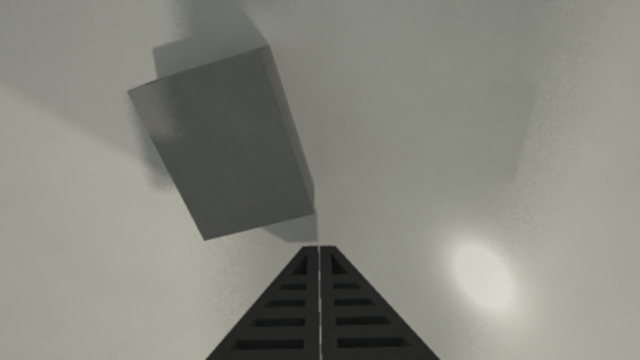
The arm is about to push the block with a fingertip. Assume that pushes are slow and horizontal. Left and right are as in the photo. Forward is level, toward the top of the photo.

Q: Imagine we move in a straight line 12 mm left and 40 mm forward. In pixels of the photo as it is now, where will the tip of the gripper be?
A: (270, 129)

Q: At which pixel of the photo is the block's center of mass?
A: (235, 146)

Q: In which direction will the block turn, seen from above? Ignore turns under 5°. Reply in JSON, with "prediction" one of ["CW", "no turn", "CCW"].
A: {"prediction": "CCW"}

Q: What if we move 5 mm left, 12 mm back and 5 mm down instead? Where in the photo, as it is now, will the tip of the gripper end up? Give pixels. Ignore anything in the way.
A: (303, 278)
